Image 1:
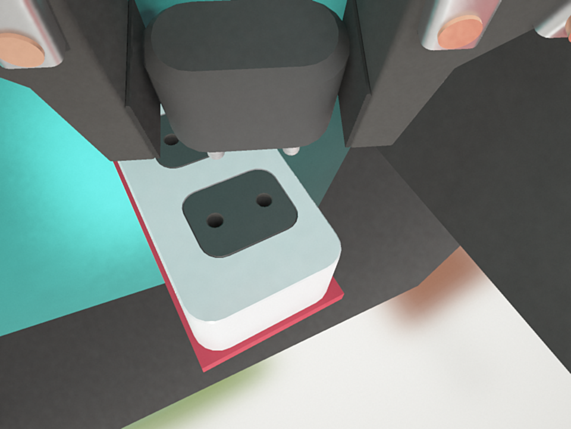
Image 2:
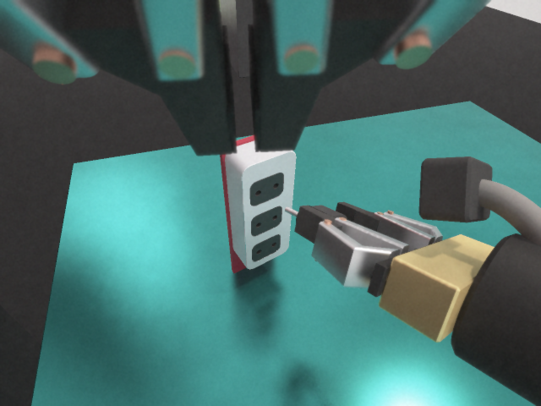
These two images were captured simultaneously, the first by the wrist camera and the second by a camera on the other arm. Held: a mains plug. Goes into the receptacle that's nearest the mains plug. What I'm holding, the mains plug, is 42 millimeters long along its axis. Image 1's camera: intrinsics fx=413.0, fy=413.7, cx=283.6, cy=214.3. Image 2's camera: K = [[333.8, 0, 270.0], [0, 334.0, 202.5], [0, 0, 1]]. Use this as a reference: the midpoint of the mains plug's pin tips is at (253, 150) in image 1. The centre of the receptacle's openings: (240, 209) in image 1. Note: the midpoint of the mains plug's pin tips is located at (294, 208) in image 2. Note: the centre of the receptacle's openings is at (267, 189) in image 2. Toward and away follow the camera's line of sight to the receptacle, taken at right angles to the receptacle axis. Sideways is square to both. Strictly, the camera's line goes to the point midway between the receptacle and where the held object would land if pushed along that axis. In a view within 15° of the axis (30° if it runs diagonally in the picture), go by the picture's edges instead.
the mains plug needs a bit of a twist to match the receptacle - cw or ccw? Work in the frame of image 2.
ccw
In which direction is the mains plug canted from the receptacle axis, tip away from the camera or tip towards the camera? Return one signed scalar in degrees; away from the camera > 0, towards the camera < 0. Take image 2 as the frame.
6
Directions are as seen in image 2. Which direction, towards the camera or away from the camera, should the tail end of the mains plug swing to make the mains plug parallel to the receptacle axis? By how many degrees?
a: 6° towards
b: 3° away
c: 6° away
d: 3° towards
c
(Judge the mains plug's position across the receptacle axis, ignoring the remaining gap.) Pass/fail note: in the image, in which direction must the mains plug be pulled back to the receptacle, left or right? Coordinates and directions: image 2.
Left
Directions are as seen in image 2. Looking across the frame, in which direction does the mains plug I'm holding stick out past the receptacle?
To the right.
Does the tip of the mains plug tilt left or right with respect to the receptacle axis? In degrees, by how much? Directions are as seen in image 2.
Left, 15°
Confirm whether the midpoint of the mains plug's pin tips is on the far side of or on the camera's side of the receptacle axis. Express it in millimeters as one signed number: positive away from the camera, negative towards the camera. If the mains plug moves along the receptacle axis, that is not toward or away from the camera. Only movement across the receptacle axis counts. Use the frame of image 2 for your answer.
-8.6
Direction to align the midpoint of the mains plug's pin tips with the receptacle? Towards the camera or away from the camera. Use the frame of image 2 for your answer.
Away
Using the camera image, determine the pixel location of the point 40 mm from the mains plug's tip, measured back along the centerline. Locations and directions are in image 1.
(246, 42)
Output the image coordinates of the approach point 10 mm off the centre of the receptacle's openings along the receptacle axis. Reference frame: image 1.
(239, 193)
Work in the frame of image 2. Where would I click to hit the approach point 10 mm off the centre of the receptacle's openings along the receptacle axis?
(273, 195)
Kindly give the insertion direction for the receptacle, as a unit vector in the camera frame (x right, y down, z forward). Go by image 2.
[-0.54, -0.58, 0.61]
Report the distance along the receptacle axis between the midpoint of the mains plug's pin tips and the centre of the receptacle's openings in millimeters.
41.4 mm
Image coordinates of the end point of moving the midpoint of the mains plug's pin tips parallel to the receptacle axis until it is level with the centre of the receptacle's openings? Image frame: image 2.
(267, 180)
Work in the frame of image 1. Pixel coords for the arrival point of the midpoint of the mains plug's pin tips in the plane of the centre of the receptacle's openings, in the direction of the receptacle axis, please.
(253, 232)
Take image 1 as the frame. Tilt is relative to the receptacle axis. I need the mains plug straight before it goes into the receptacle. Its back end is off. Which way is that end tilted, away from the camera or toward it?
Toward the camera.
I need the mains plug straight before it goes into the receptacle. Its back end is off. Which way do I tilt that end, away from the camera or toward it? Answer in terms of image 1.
Away from the camera.
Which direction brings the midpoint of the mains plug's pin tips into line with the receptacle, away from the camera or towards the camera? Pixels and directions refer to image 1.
Away
